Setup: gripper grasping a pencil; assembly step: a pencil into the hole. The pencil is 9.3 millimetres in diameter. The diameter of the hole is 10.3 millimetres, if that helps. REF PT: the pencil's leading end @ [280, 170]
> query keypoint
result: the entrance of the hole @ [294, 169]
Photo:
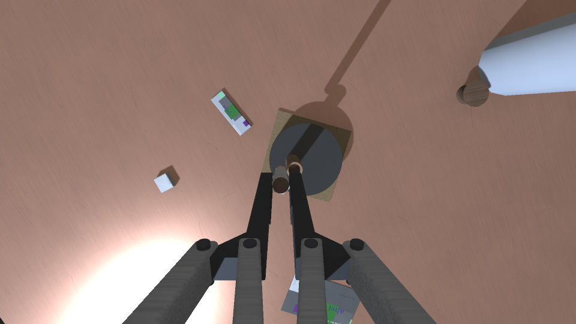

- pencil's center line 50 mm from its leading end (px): [280, 174]
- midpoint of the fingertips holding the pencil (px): [280, 180]
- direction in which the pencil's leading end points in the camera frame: [-0.02, -0.04, 1.00]
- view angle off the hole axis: 10.9 degrees
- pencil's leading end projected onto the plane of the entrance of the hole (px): [280, 170]
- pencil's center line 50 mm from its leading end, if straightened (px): [280, 183]
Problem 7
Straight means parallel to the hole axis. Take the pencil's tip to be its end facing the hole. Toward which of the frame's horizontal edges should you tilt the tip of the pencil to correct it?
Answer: Toward the top edge
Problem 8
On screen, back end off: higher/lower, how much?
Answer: Higher, 6.8°
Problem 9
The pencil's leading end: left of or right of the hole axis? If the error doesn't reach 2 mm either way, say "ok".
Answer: left
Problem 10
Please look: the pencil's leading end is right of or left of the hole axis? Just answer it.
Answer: left
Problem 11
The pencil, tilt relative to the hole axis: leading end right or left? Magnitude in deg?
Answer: left, 0.1 degrees
